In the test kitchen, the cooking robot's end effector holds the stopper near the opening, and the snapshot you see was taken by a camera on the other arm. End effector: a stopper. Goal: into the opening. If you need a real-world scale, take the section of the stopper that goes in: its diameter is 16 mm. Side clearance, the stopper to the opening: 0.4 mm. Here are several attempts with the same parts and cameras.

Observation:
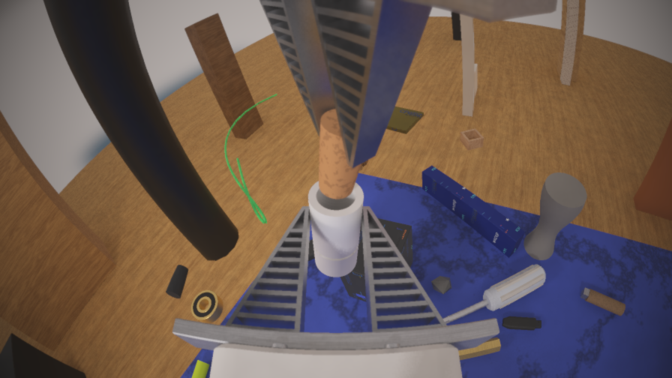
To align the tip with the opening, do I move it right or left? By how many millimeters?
left, 0.1 mm

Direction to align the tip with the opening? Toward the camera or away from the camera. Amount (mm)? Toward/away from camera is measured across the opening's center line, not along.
away, 0.1 mm

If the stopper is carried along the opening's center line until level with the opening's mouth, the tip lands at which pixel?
(336, 195)

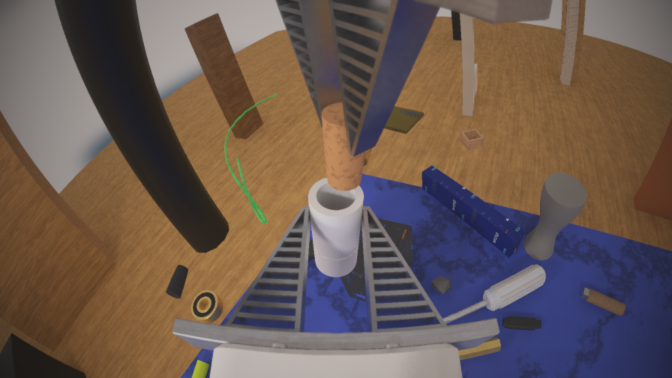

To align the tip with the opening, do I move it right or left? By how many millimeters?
left, 3.3 mm

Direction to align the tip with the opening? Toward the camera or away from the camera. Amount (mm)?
toward, 4.2 mm

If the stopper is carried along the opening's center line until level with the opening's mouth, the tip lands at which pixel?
(343, 188)

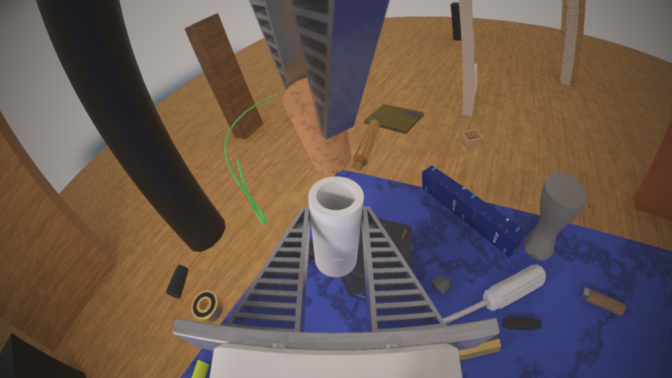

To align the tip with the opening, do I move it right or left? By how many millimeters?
right, 1.4 mm

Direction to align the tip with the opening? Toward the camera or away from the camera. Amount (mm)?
away, 0.9 mm

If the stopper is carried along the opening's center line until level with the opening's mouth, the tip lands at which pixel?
(332, 196)

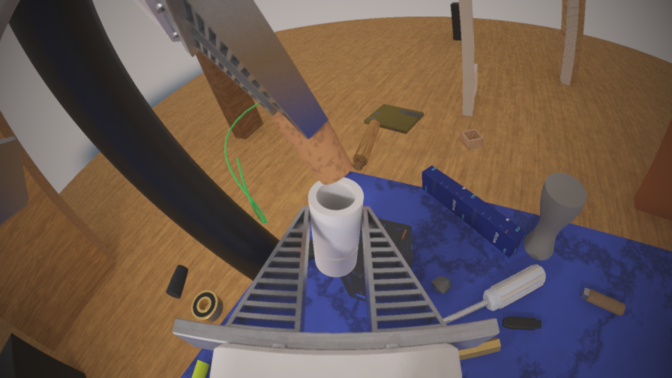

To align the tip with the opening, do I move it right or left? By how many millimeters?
left, 0.1 mm

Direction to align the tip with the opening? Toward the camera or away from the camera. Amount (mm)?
toward, 0.1 mm

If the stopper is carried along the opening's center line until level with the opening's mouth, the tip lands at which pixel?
(336, 195)

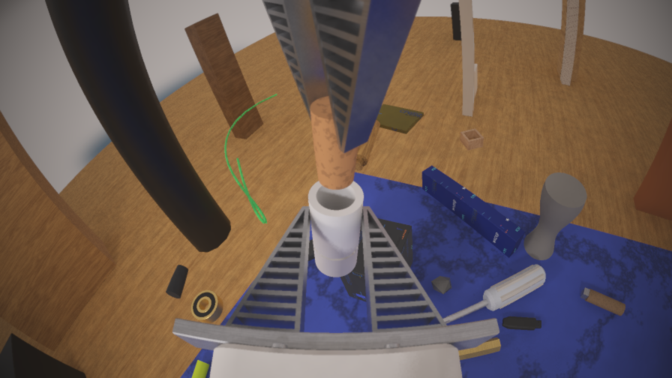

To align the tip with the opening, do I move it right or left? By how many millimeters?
0.0 mm

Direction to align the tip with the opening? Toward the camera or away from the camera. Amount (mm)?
0.0 mm

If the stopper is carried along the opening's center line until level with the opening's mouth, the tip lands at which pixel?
(336, 195)

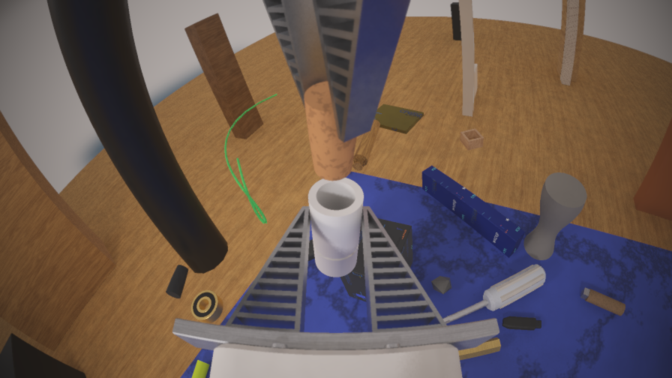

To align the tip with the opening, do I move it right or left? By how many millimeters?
right, 1.2 mm

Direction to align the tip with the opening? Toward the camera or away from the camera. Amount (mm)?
away, 2.1 mm

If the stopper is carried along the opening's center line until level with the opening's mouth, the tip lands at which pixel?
(333, 198)
